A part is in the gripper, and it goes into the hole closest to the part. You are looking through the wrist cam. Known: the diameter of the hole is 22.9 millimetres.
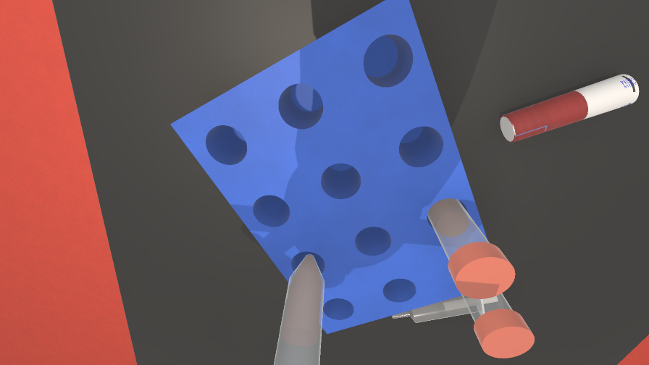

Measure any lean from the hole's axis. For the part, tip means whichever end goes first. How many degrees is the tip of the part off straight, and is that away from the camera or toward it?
7°, toward the camera

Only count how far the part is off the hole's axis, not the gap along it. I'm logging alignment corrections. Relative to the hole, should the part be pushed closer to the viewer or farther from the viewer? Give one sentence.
It should be pushed farther from the viewer.

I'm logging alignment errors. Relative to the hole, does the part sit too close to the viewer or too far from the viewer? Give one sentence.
It sits too close to the viewer.

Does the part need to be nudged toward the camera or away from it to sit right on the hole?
Away from it
